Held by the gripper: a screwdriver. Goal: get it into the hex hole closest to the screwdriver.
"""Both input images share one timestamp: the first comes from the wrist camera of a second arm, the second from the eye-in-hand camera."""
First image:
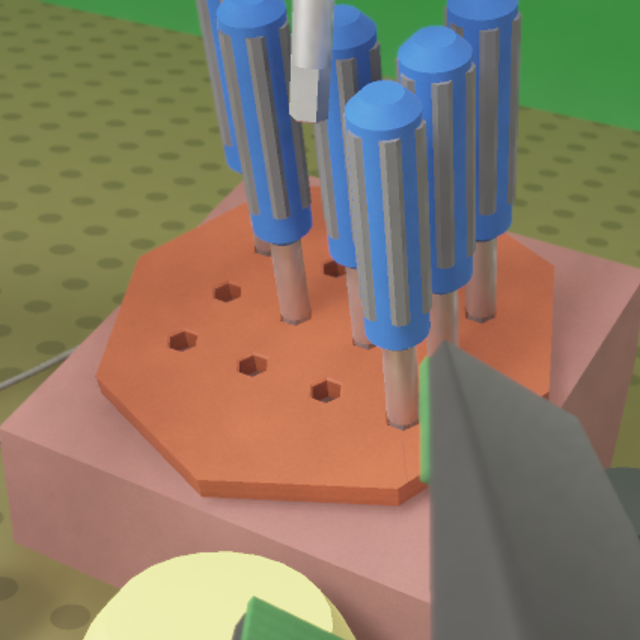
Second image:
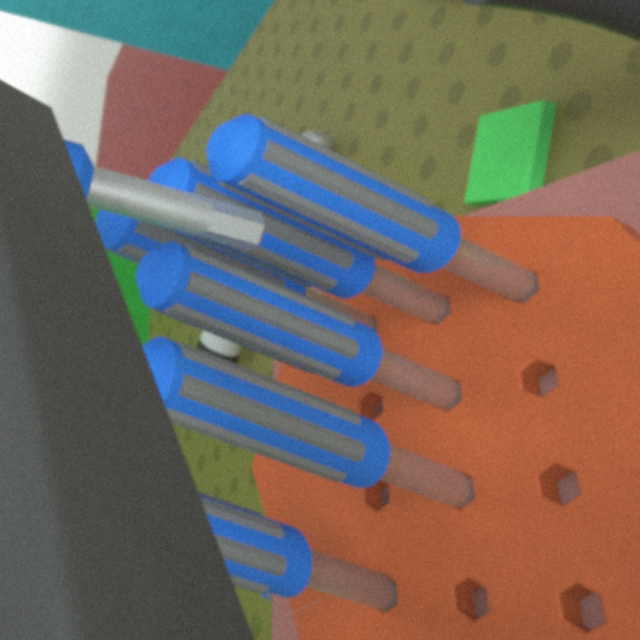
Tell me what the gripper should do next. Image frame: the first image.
Swing the screwdriver's tail end 10° left and 13° to the near side, pivoting on its leading end. Roll it 23° clockwise, as seen from its tail end. Shift the screwdriver 3 mm left and 3 mm to the far side. Then guide it straight in.
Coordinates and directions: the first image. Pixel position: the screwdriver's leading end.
(308,118)
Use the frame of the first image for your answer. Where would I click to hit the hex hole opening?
(326,390)
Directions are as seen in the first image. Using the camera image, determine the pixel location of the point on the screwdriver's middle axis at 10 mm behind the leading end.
(311,62)
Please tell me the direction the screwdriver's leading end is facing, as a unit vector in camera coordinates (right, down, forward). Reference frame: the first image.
[-0.08, 0.77, 0.63]
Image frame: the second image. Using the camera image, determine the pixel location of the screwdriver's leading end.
(257,232)
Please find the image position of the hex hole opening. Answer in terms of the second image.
(537,377)
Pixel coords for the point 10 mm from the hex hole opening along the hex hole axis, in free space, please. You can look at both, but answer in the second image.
(501,361)
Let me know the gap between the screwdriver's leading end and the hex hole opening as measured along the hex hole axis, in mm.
72
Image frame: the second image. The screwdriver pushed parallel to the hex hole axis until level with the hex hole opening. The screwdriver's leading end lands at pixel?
(534,357)
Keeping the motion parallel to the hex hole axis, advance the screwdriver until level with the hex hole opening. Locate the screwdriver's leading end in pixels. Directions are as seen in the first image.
(341,395)
